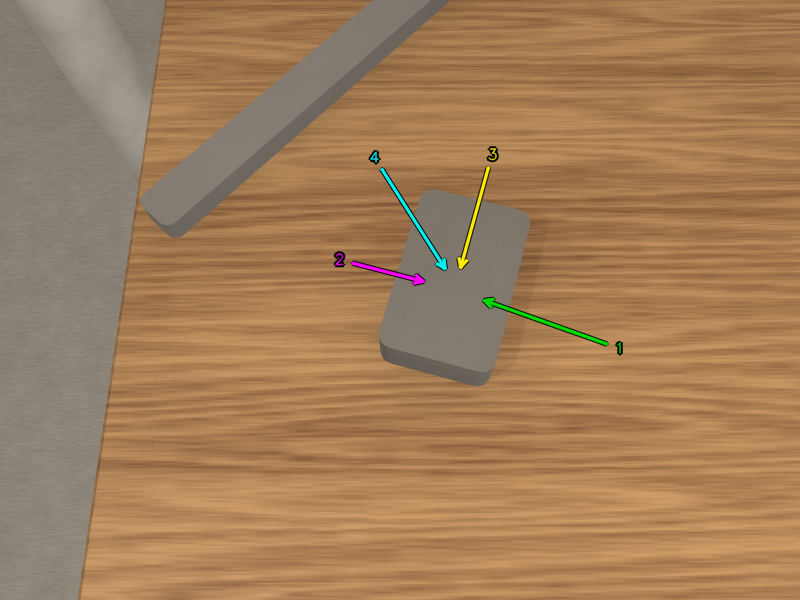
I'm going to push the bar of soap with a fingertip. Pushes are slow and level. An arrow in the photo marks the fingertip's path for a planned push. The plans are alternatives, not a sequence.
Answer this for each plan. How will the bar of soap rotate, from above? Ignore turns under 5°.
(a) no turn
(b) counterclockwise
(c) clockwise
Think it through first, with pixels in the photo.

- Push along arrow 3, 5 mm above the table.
Center of mass: [454, 286]
Path: [488, 167] to [460, 267]
The line of the push goes through the center of mass.
That leaves almost no lever to turn it.
Answer: a

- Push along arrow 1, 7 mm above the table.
Center of mass: [454, 286]
Path: [606, 343] to [484, 300]
The line of the push goes through the center of mass.
That leaves almost no lever to turn it.
Answer: a
